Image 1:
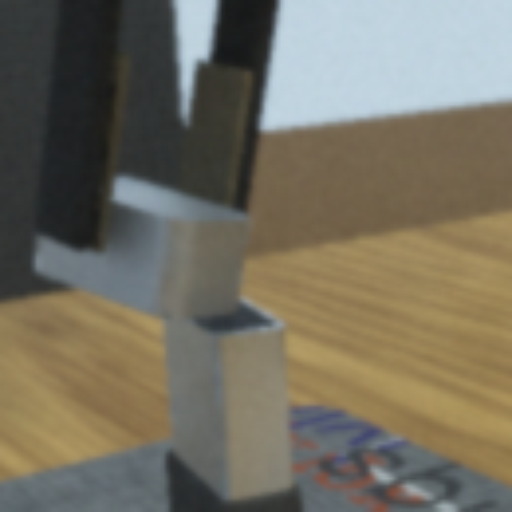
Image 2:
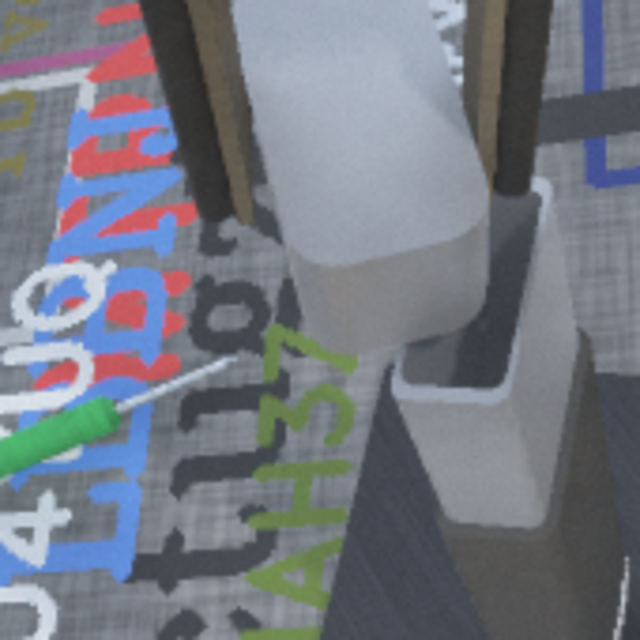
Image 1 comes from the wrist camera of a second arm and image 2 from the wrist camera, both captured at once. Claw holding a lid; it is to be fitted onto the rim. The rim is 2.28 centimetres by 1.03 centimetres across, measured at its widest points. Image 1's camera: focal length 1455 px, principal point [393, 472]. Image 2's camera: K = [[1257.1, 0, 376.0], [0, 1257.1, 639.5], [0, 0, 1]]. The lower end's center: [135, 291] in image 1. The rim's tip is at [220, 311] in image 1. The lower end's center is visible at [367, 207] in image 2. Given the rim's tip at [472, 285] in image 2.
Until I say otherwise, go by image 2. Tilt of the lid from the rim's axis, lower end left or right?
Left

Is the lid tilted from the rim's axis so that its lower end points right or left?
Left

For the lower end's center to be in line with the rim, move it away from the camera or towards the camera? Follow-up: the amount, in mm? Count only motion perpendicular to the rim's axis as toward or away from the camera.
Towards, 9.5 mm

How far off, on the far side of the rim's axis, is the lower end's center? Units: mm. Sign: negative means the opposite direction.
9.5

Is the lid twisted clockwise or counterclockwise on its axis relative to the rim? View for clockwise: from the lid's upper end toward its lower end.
Counterclockwise

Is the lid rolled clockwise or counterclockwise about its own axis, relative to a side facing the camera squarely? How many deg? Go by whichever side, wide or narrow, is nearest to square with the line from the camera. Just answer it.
Counterclockwise, 8°

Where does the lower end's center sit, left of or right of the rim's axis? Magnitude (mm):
Left, 6.4 mm

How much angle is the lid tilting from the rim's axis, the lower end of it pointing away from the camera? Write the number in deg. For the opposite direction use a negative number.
7

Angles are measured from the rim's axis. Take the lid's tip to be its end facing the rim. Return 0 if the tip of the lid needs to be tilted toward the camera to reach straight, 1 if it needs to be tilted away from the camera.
0

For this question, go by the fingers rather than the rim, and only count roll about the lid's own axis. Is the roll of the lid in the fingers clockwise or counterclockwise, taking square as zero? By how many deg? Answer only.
Counterclockwise, 10°
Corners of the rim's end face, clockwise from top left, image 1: [157, 297], [226, 288], [288, 326], [214, 337]
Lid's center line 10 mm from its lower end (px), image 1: [143, 218]
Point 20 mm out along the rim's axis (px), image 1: [211, 163]
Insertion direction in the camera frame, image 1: [0.02, 0.93, 0.37]
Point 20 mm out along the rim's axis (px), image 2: [422, 112]
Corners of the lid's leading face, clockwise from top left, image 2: [246, 101], [414, 60], [497, 322], [315, 367]
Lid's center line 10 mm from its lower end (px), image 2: [358, 128]
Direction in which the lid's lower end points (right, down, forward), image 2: [0.06, 0.30, 0.95]
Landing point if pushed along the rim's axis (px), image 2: [375, 229]
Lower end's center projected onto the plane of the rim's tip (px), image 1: [137, 312]
